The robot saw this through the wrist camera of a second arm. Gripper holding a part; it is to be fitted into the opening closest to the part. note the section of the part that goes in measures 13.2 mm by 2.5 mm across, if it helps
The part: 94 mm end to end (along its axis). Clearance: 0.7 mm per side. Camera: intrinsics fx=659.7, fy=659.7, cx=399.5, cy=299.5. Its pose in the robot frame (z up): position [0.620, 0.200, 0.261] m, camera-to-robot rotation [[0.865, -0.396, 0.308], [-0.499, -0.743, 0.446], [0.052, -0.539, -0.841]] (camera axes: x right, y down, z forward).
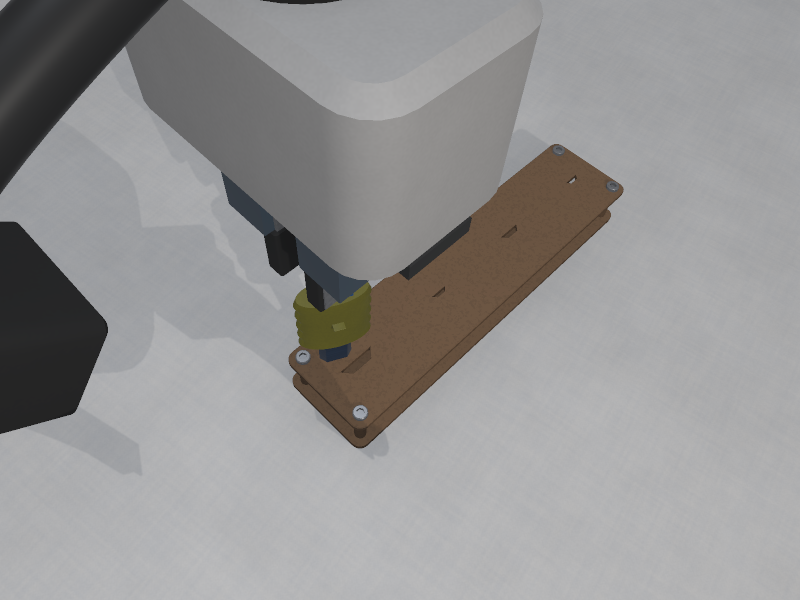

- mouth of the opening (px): (358, 362)
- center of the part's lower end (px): (336, 357)
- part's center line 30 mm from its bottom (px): (334, 318)
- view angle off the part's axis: 28 degrees
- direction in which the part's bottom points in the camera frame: [-0.05, 0.54, 0.84]
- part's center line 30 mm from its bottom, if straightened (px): (334, 318)
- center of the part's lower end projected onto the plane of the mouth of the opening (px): (336, 359)
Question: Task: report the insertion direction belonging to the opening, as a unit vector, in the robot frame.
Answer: [0.00, 0.00, -1.00]
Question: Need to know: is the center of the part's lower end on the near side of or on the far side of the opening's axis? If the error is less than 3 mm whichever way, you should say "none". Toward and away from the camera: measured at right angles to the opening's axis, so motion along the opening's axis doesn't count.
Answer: none
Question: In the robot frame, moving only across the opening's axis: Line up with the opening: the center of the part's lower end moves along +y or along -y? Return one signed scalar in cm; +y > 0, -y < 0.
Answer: -0.5
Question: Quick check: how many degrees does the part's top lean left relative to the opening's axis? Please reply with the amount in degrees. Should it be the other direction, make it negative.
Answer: 0
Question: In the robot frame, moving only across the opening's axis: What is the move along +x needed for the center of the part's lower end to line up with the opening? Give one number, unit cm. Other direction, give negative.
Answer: 0.7
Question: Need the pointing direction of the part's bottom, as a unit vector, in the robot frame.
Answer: [0.00, 0.00, -1.00]
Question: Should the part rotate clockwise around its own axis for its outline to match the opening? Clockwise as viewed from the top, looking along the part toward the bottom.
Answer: no
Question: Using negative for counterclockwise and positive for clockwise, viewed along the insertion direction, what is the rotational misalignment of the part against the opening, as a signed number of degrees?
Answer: +26°
